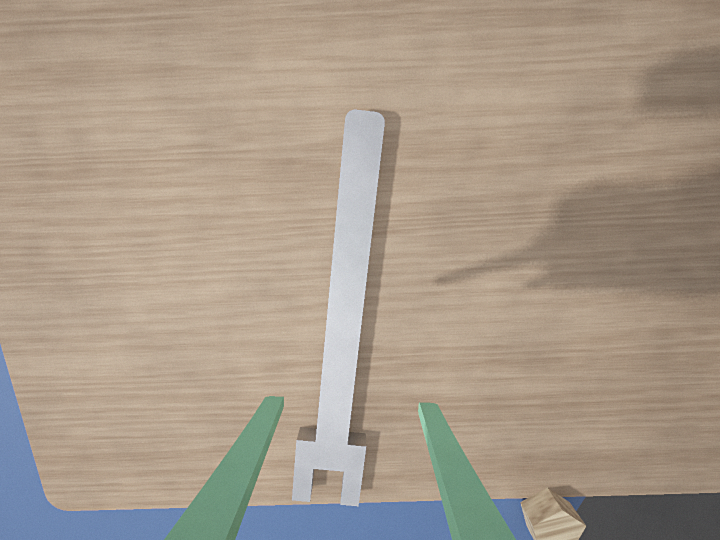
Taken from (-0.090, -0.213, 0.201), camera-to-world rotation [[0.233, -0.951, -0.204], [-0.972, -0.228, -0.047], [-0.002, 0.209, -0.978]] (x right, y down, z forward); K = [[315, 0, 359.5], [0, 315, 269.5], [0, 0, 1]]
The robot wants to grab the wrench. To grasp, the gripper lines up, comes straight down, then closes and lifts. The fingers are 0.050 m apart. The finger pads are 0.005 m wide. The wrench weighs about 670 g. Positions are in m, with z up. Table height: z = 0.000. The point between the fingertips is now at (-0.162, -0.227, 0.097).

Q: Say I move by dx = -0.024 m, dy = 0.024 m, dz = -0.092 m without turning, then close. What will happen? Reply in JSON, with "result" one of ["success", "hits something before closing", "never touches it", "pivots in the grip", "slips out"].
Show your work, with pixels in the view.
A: Open fingertips: (274, 340) and (349, 343)
Their height above the table: 0.005 m
Way in: a finger hits the wrench at (357, 346).
Answer: {"result": "hits something before closing"}

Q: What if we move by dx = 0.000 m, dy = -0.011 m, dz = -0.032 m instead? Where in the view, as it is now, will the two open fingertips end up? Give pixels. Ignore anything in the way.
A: (322, 364) and (428, 368)

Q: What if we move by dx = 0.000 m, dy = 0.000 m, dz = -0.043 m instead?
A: (304, 348) and (403, 353)
